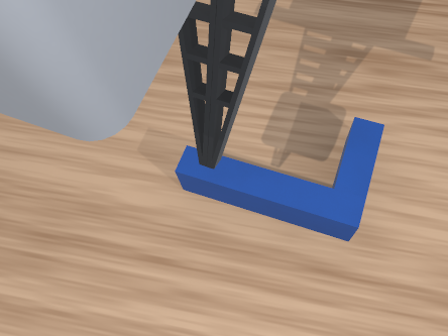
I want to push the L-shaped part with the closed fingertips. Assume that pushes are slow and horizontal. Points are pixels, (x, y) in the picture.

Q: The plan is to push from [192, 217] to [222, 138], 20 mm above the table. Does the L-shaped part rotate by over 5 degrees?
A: Yes.
